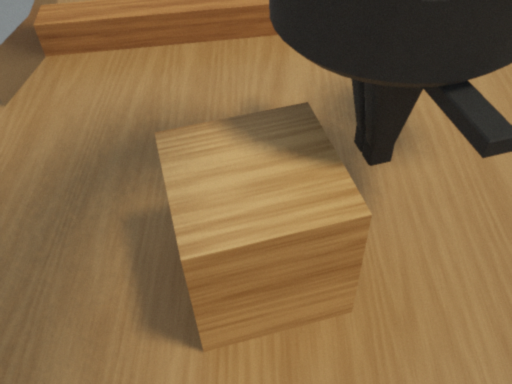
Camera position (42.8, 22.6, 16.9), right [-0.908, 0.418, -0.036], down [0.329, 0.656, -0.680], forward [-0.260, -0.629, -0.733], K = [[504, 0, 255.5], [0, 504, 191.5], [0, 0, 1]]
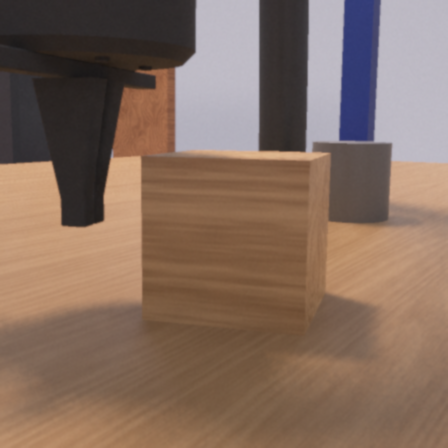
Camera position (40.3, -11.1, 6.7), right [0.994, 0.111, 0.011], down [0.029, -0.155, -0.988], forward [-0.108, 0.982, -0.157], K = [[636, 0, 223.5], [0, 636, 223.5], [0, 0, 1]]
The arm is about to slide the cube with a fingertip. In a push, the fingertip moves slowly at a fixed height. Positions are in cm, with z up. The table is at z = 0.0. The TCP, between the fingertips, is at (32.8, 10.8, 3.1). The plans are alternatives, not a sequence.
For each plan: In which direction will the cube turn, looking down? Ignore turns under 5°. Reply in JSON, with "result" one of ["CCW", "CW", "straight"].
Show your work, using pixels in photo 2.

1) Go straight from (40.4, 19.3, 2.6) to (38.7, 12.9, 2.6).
Center of mass: (242, 231)
Path: (296, 211) to (250, 232)
The line of the push goes through the center of mass.
That leaves almost no lever to turn it.
Answer: {"result": "straight"}

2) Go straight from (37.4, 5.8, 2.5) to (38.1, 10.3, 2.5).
Center of mass: (242, 231)
Path: (186, 277) to (229, 247)
The line of the push goes through the center of mass.
That leaves almost no lever to turn it.
Answer: {"result": "straight"}

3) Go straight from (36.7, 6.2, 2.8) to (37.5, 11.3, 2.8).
Center of mass: (242, 231)
Path: (163, 261) to (215, 232)
Looking along the push, its line passes 0.8 cm left of the center of mass.
Pushing on the left turns it clockwise.
Answer: {"result": "CW"}

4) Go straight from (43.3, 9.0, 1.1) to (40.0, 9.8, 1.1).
Center of mass: (242, 231)
Path: (384, 303) to (283, 293)
Looking along the push, its line passes 1.8 cm left of the center of mass.
Pushing on the left turns it clockwise.
Answer: {"result": "CW"}
